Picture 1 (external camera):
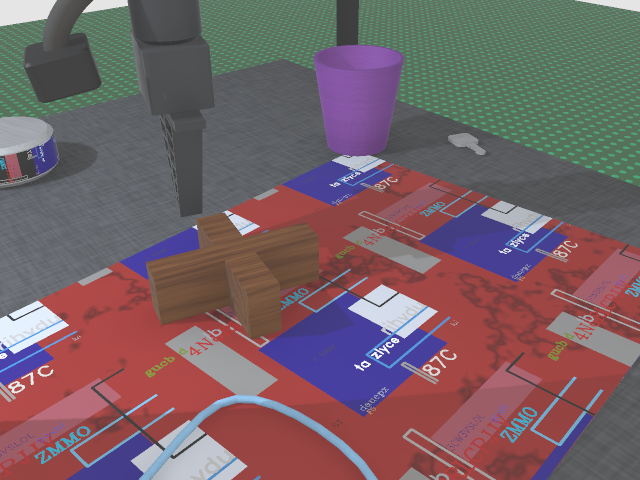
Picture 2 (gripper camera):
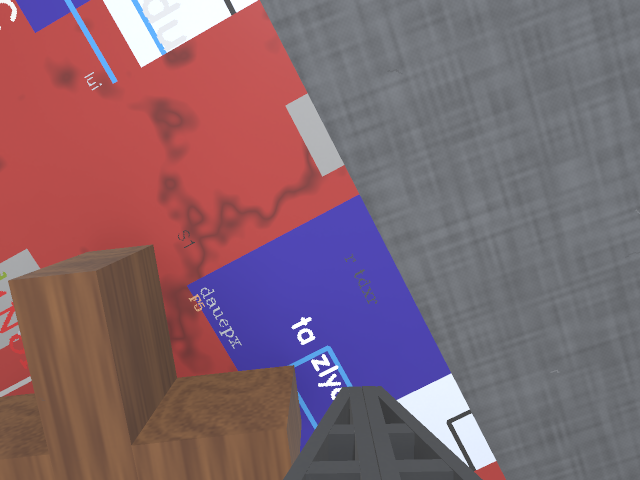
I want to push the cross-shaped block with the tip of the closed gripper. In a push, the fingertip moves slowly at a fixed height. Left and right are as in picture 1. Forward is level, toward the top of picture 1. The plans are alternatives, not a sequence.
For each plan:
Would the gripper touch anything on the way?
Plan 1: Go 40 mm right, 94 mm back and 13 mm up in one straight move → Yes.
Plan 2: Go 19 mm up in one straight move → No.
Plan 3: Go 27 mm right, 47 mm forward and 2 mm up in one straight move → No.
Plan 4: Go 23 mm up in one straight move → No.
